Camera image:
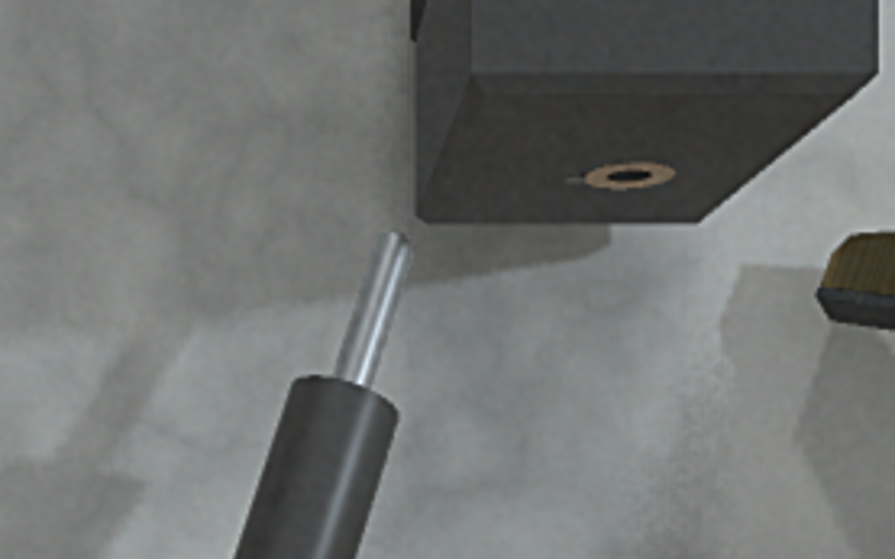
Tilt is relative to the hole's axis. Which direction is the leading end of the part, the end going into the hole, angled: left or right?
right
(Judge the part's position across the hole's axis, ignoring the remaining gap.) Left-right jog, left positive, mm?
-21.8 mm
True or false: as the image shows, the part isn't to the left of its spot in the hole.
False
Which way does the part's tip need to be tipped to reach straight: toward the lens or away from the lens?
Toward the lens, by 17°.
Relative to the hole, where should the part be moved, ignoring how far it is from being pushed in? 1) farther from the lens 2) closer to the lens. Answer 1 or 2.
2
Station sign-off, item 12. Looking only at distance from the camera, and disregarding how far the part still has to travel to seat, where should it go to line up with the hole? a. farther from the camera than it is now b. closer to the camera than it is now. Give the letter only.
b
